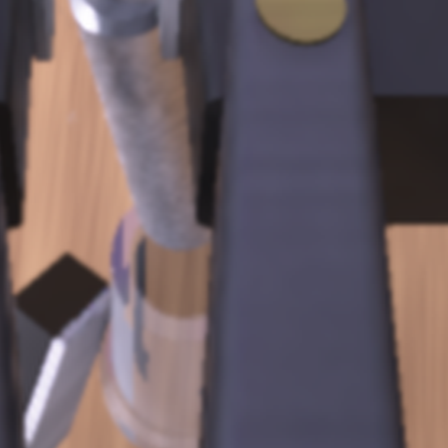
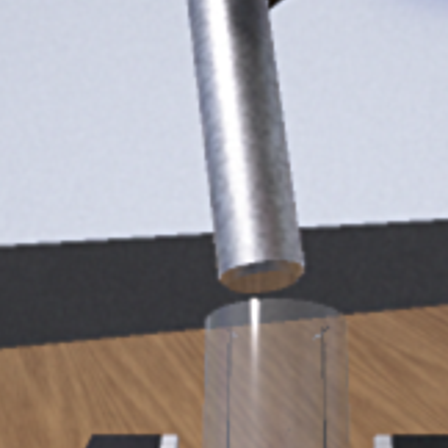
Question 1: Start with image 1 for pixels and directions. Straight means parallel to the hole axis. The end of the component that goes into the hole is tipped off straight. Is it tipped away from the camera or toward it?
away
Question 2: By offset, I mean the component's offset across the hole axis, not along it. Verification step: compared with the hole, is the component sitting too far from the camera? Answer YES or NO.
YES
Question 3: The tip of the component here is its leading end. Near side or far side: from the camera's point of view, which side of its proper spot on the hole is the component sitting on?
Far side
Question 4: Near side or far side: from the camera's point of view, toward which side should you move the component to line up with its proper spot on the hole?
Near side
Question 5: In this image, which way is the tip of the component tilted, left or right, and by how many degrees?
Right, 9 degrees
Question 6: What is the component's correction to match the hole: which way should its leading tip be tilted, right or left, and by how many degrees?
Left, 9 degrees
